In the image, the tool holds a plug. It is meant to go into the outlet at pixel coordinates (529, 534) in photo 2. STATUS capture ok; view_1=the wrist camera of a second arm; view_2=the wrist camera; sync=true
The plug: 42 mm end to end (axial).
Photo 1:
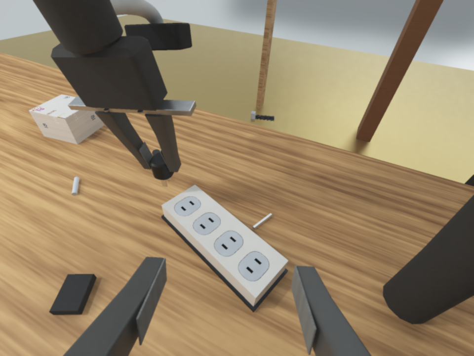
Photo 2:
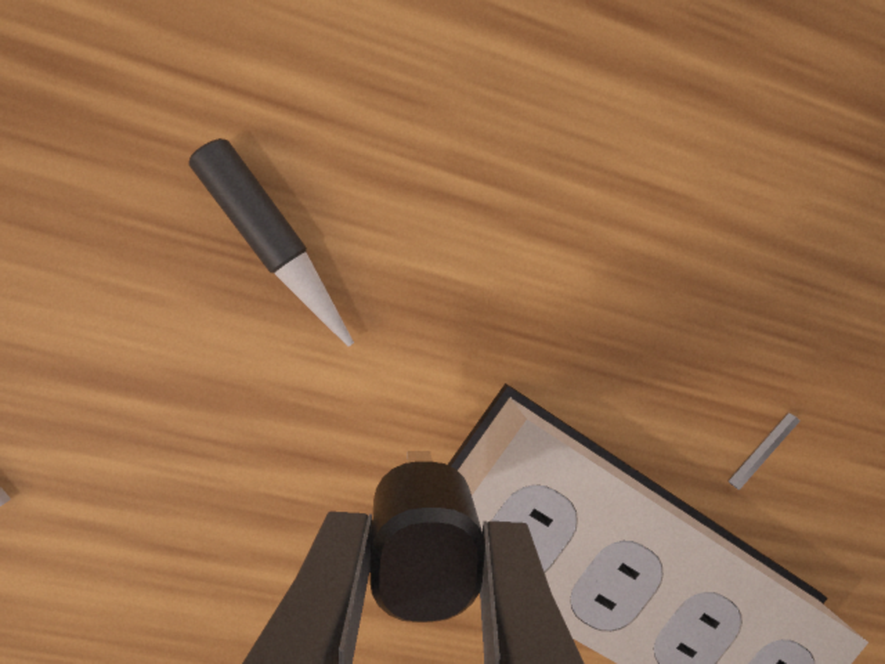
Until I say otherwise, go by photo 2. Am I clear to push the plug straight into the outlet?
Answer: Not yet. Tilt the plug's back end 2.1 deg closer to the camera, pivoting on its tip. Twist it 31.8 deg clockwise, as seen from its back end. Shift the plug 25 mm right and 35 mm farther from the camera. Then push it straight in.
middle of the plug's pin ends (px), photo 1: (167, 182)
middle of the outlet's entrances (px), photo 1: (187, 205)
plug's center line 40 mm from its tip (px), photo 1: (161, 159)
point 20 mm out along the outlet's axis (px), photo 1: (186, 194)
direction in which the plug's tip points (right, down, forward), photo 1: [-0.03, 0.70, 0.71]
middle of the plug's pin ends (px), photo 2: (417, 474)
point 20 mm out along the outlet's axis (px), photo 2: (549, 574)
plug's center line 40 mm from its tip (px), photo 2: (428, 568)
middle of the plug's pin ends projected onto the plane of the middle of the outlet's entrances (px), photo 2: (416, 462)
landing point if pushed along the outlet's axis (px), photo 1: (168, 187)
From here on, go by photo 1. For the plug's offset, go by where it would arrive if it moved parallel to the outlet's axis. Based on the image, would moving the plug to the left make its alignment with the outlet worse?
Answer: Yes
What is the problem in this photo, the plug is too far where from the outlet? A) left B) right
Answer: A
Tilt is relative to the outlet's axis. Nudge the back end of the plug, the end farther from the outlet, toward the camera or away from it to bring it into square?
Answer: Away from it
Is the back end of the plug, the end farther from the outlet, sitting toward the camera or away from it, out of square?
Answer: Toward the camera
